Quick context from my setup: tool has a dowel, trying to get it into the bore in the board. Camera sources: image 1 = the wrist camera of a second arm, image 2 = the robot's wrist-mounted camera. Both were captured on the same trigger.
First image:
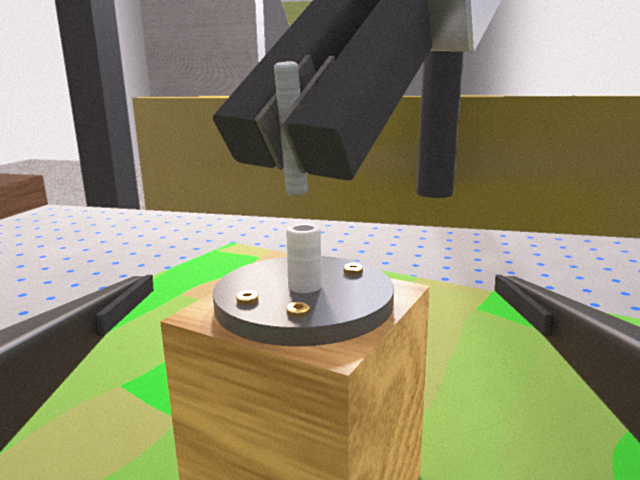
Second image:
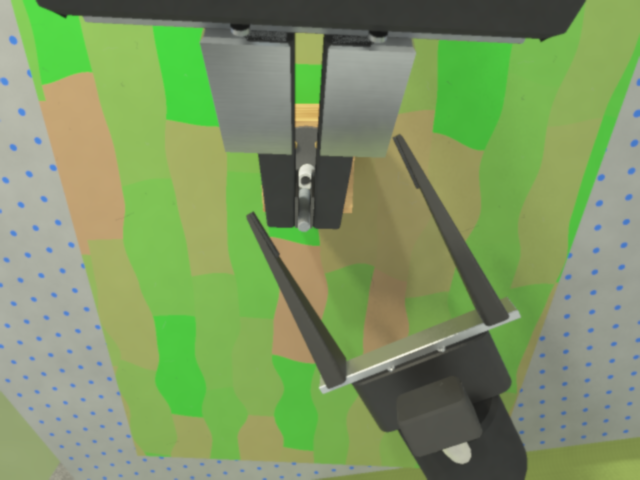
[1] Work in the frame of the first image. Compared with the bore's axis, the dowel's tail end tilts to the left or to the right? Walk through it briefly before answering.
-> Tip at (297, 192)
30 mm back along its center line: (286, 69)
If it were straight, that would be at (293, 67)
The difference has a component of 6.8 px to the left
At about 4.35 px/mm, that's 6.8 / 4.35 = 1.6 mm
Its tail end leans asin(1.6 / 30) = 3° that way, so its tip points to the right
So: Left
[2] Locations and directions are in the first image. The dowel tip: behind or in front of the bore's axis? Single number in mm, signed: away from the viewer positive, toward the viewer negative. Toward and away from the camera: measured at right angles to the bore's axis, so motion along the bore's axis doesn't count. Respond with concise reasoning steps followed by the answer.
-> The first image: tip at (297, 192), bore at (303, 228)
The second image: tip at (304, 192), bore at (305, 181)
Let g be the gap along the axis, d the offset away from the first image's camera, and s the offset to the right in the first image
s ≈ -1.4 mm
In the first image it looks 9.0 mm out along the axis: 0.96 g + 0.28 d = 9.0
In the second image it looks 5.5 mm out along the axis: 0.31 g - 0.69 d - 0.65 s = 5.5
Solving: g = 10.0 mm, d = -2.2 mm
So: -2.2
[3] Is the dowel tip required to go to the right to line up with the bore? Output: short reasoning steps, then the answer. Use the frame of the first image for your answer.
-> Tip at (297, 192), bore at (303, 228)
Gap along the axis ≈ 10.0 mm
Pushed straight in, it lands at (298, 230)
Its miss has a component of 5.2 px to the left
Scale that way ≈ 3.84 px/mm
Offset = 5.2 / 3.84 = 1.4 mm
So: Yes
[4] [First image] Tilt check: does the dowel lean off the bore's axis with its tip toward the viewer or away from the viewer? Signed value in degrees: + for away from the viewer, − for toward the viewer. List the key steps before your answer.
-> If it were straight, the dowel would be seen about 78° from end-on
It's seen about 68° from end-on
Its tail end leans 78 - 68 = 10° toward the viewer, so its tip points away from the viewer
So: 10
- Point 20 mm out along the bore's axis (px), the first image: (301, 151)
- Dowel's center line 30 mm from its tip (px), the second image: (303, 225)
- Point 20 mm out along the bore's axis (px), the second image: (303, 194)
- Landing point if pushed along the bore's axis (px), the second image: (305, 185)
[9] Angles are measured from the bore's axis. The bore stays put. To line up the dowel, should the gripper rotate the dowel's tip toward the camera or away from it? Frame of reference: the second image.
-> Rotate the tip 9° away from the camera.
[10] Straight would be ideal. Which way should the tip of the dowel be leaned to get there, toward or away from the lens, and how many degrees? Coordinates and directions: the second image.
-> Away from the lens, 9°
